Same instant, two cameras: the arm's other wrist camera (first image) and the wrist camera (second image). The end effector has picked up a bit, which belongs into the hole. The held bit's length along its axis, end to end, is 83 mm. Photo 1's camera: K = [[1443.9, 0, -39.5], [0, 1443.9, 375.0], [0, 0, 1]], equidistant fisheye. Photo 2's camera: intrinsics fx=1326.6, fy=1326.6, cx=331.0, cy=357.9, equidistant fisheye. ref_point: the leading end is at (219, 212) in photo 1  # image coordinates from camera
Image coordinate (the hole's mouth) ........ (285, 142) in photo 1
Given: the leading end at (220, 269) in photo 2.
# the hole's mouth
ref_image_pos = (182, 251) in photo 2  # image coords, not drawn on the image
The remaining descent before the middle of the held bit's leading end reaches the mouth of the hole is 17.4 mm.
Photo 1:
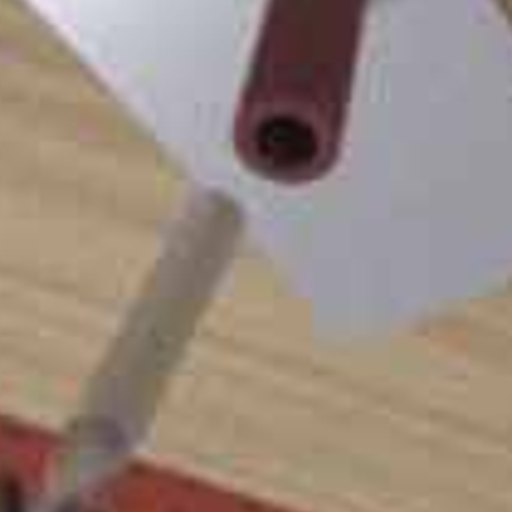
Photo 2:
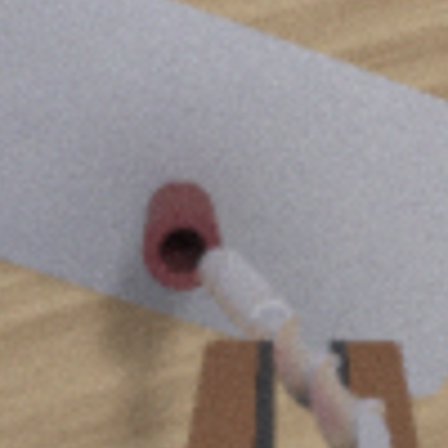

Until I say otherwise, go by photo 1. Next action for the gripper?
Tilt the bit's tail end 7° right and 3° farther from the camera, pivoting on its leading end. Shift the bit 5.4 mm right and 1.6 mm farther from the camera. Then push it straight in.
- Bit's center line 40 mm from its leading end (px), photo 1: (90, 456)
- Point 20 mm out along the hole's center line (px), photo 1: (259, 250)
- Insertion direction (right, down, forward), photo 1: [0.31, -0.72, 0.63]
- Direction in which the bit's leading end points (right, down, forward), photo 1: [0.42, -0.64, 0.64]
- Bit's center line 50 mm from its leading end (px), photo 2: (294, 354)
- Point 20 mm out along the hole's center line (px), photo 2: (184, 276)
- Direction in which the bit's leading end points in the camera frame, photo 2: [-0.26, -0.26, 0.93]
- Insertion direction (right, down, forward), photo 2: [-0.12, -0.27, 0.96]
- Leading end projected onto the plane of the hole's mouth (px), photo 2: (216, 248)
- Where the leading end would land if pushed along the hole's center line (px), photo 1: (244, 120)
